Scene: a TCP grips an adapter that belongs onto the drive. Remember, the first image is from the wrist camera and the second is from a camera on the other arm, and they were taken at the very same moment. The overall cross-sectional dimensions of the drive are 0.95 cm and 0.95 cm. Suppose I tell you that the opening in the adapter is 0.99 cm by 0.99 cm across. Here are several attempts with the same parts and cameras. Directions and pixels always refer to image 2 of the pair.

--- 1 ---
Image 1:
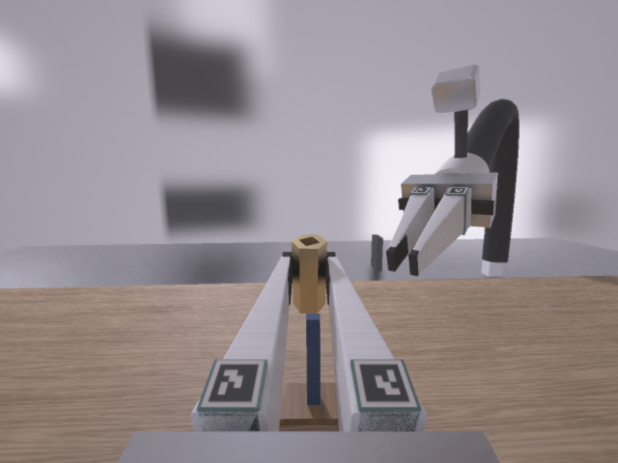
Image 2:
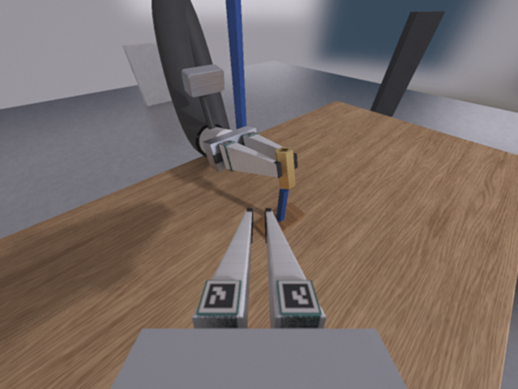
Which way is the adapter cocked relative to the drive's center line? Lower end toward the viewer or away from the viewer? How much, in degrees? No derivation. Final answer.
Toward, 10 degrees

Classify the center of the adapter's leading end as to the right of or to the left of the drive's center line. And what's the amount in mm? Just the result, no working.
Right, 3.3 mm

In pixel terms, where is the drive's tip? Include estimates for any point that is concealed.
(284, 189)

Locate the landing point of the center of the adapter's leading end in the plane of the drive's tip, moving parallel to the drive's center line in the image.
(286, 189)

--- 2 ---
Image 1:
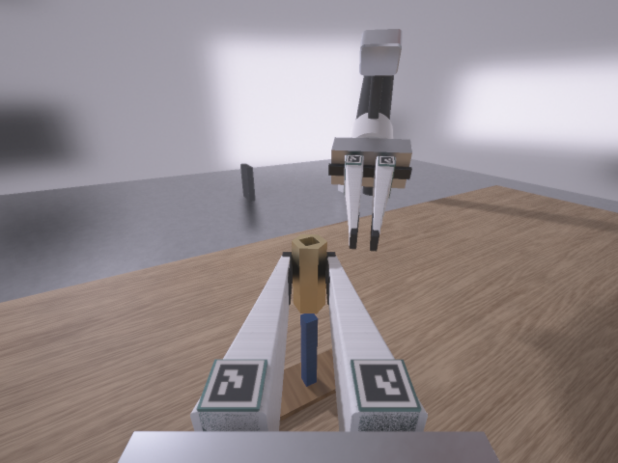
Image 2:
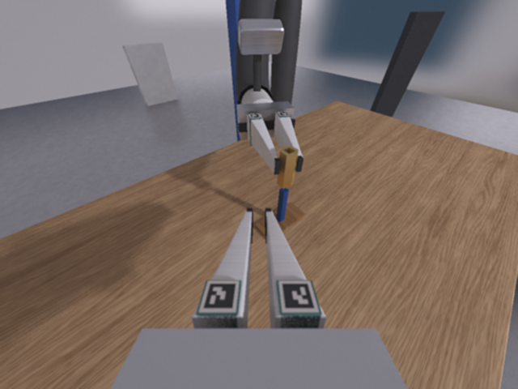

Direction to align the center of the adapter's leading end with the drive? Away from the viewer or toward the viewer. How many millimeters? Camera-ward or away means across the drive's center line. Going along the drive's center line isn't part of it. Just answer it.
0.0 mm

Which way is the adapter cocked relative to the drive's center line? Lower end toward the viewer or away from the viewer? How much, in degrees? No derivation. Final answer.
0 degrees

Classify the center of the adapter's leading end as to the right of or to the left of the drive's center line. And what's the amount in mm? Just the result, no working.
Left, 0.1 mm

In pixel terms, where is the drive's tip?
(284, 189)

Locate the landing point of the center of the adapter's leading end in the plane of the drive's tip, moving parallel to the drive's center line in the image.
(284, 189)
